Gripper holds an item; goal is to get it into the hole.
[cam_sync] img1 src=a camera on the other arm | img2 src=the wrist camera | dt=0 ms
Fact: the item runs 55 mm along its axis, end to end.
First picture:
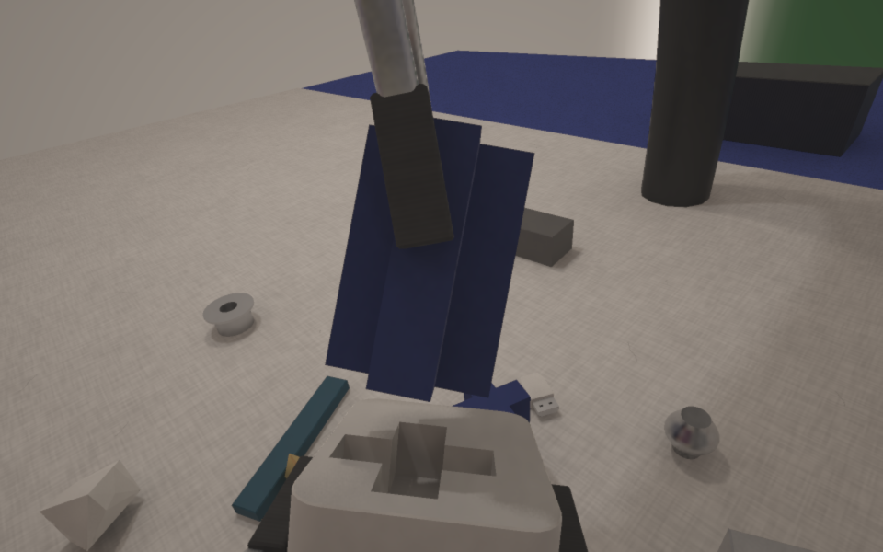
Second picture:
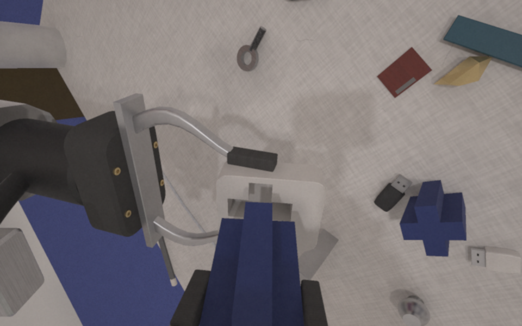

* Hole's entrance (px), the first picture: (415, 453)
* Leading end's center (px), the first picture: (409, 375)
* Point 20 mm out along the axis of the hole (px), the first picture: (422, 371)
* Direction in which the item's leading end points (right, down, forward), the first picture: [-0.18, 0.98, 0.01]
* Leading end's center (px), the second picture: (257, 228)
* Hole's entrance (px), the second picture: (259, 210)
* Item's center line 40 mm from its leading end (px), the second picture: (253, 303)
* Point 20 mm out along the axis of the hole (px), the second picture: (256, 234)
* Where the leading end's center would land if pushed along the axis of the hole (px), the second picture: (260, 206)
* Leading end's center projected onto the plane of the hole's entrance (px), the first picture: (403, 451)
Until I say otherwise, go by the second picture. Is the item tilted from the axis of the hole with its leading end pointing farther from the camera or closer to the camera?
Closer
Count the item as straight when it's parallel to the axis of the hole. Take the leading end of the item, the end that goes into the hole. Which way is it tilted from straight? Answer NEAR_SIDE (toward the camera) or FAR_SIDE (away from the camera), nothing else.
NEAR_SIDE
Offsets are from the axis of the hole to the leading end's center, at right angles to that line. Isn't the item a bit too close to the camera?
Yes
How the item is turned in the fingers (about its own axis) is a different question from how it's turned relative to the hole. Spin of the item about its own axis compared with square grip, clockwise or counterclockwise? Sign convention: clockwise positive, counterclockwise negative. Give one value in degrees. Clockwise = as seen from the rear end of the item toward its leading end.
0.1
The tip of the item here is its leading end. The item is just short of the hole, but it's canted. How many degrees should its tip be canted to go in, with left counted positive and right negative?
-3.1°
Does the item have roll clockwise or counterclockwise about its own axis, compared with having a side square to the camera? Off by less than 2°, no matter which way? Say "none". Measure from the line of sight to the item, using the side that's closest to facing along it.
none
